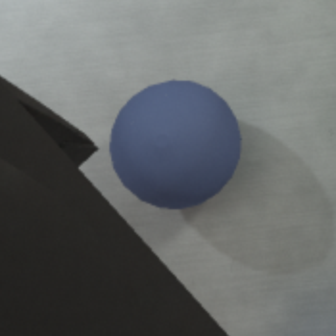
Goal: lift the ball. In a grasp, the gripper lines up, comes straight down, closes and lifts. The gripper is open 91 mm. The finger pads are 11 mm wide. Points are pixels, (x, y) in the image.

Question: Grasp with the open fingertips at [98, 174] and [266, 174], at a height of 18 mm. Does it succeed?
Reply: Yes.
